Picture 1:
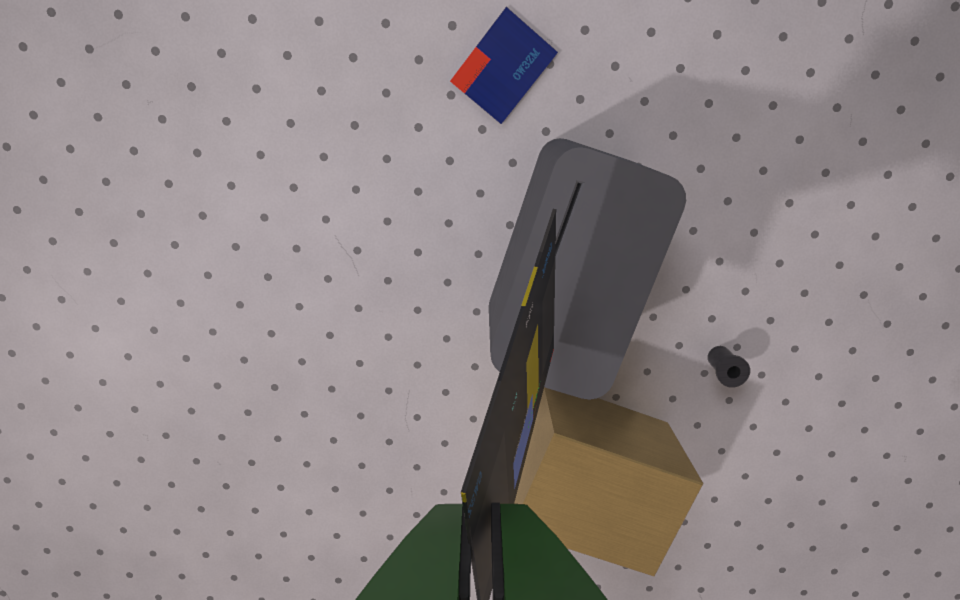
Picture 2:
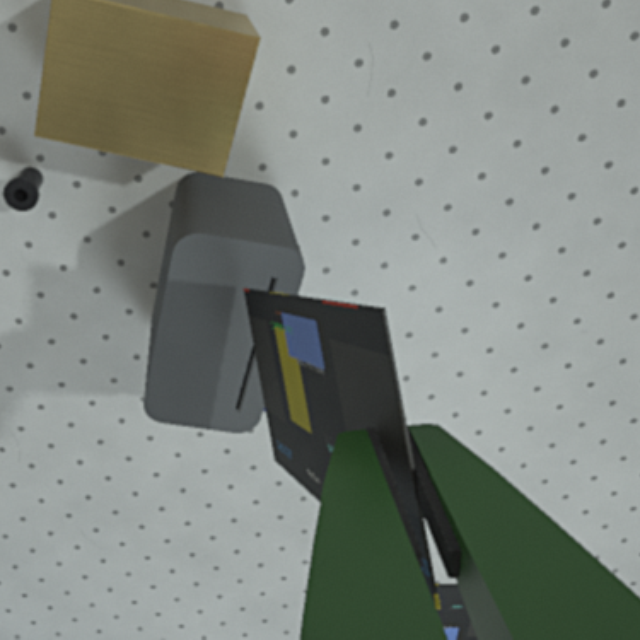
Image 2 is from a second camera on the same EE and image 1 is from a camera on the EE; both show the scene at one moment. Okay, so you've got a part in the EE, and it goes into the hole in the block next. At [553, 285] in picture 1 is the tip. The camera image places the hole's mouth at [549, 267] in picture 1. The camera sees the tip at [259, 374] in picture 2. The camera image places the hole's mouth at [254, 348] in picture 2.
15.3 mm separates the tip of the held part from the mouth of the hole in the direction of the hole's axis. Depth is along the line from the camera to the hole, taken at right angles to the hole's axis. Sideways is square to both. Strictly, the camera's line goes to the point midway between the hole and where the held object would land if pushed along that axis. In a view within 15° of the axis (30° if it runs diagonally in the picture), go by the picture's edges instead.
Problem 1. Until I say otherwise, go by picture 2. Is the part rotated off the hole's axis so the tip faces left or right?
left

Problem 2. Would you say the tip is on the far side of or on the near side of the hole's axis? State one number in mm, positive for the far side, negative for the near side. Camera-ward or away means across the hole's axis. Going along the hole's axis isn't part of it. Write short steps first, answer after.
Picture 2: tip at [259, 374], hole at [254, 348]
Picture 1: tip at [553, 285], hole at [549, 267]
Let g be the gap along the axis, d the offset away from picture 2's camera, and s the offset to the right in picture 2
s ≈ 0.5 mm
In picture 2 it looks 7.9 mm out along the axis: 0.6 g + 0.8 d = 7.9
In picture 1 it looks 5.2 mm out along the axis: 0.26 g - 0.9 d - 0.35 s = 5.2
Solving: g = 15.3 mm, d = -1.6 mm
Answer: -1.6

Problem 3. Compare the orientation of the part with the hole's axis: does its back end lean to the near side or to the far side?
near side

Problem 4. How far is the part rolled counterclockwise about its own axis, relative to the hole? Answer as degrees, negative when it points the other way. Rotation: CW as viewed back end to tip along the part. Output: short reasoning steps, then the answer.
Across its tip, its midline runs from [245, 292] to [274, 455]
Matched to the hole, that would run from [269, 291] to [250, 458]
So it's rolled about 18° counterclockwise
Answer: 18
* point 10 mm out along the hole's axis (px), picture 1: [553, 275]
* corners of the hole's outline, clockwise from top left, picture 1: [576, 186], [580, 187], [524, 343], [521, 342]
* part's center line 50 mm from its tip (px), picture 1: [514, 422]
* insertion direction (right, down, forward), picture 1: [0.00, -0.28, 0.96]
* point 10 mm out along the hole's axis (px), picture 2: [257, 367]
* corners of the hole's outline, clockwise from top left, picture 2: [270, 281], [274, 282], [239, 408], [235, 408]
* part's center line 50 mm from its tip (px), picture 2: [326, 411]
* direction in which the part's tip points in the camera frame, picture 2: [-0.21, 0.05, 0.98]
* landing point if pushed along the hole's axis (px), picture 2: [255, 344]
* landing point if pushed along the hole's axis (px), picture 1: [548, 272]
